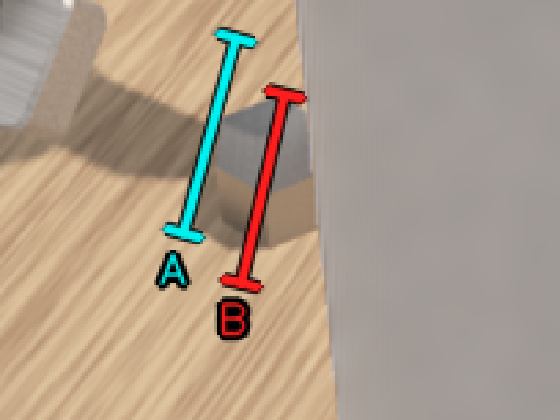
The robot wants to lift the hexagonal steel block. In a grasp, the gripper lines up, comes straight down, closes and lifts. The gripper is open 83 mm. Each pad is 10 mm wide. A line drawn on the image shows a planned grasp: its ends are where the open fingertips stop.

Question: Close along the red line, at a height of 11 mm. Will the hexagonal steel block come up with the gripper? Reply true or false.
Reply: true
